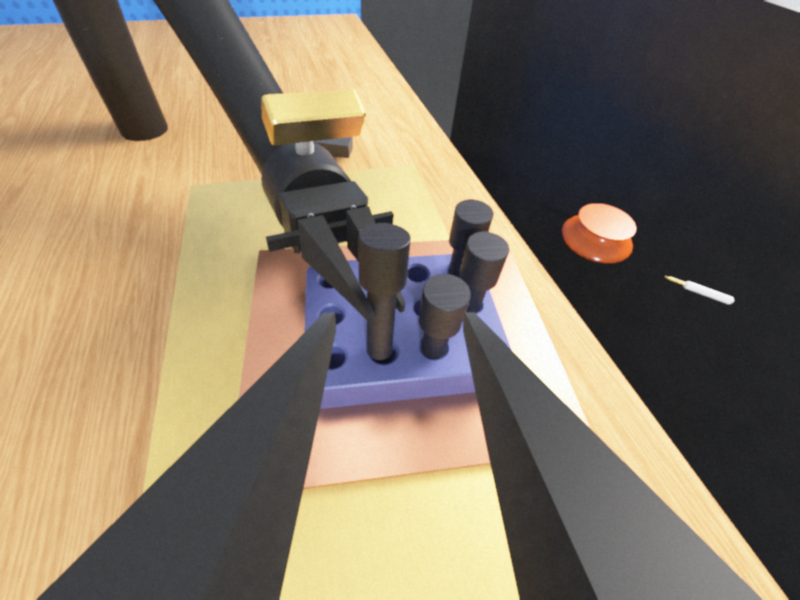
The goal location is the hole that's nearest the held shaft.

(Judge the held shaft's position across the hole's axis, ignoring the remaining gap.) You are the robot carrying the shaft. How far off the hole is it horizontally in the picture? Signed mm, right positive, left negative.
-3.5 mm
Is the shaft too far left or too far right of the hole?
left
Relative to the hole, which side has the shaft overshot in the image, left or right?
Left
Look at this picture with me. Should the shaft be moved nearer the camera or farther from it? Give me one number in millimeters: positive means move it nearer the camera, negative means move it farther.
-1.7 mm
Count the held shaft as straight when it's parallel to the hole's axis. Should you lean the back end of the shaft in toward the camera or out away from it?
toward
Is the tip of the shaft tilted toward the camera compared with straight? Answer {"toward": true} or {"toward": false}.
{"toward": true}
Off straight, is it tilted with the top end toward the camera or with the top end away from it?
Top away
